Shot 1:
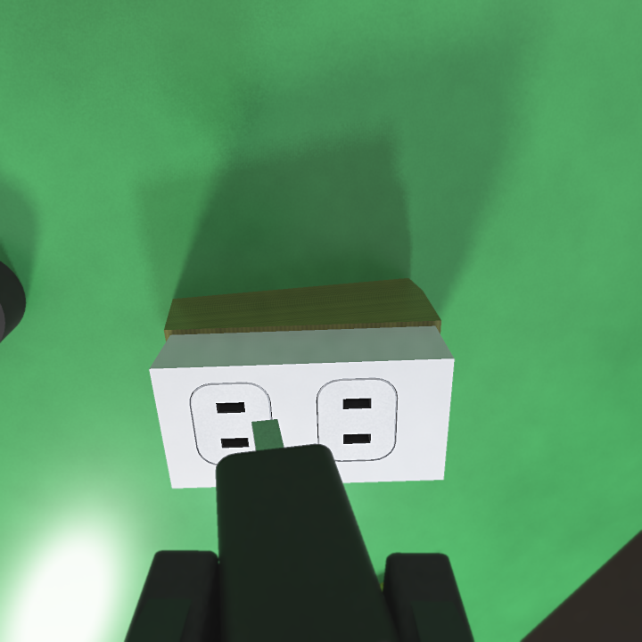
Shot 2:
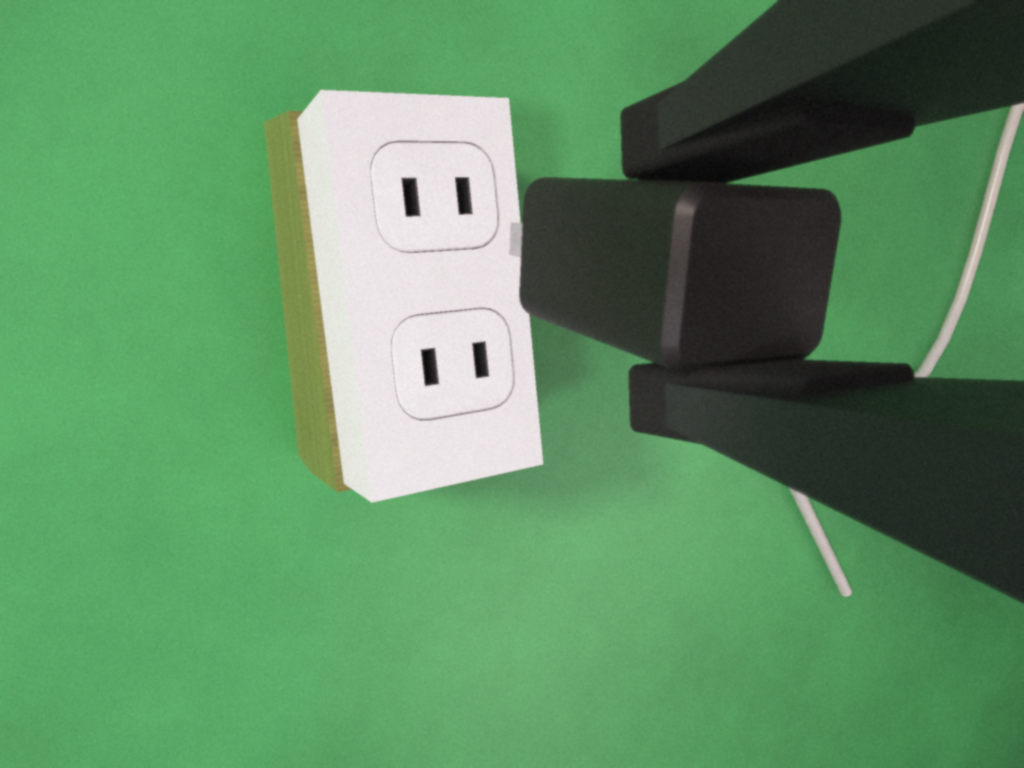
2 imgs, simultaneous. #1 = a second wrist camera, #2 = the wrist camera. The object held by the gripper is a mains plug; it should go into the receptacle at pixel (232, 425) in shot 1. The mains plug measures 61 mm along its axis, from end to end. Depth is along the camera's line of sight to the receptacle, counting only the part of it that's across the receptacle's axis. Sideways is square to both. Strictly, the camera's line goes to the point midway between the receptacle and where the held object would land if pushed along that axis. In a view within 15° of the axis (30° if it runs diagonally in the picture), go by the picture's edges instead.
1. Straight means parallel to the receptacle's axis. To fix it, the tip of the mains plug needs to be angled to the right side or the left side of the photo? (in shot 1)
It needs to be angled to the right side.

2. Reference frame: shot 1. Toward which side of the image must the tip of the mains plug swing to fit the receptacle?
Right

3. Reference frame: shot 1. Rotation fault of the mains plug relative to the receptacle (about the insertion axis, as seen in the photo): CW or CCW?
CW

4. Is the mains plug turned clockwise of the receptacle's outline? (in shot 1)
Yes.

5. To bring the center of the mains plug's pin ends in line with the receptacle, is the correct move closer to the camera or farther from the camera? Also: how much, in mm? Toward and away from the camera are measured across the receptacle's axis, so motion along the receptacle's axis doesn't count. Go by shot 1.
farther, 14.0 mm

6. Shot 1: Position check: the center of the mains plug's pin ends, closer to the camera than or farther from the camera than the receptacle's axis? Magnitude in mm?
closer, 14.0 mm

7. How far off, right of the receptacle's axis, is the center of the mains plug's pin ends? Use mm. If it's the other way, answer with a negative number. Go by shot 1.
9.4

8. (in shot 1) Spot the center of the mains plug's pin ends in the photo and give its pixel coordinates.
(264, 442)

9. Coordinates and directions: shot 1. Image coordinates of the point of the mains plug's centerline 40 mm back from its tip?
(291, 589)

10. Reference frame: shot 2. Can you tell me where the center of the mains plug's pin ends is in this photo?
(540, 238)

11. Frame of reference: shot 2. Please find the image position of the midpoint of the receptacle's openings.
(437, 196)

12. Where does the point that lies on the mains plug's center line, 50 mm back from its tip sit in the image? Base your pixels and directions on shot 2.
(705, 269)

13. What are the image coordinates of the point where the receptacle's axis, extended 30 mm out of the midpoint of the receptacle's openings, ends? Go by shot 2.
(499, 169)

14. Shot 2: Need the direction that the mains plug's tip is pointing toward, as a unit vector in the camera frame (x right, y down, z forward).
[-0.44, -0.26, 0.86]

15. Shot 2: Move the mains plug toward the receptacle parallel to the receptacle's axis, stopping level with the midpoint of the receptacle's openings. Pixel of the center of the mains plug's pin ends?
(488, 250)

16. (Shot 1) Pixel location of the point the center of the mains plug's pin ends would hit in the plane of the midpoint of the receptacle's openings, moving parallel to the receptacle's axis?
(271, 392)

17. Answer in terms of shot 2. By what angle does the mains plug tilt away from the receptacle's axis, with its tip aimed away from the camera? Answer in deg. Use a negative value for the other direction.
5.0

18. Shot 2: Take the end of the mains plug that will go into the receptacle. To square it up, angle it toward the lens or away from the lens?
Toward the lens
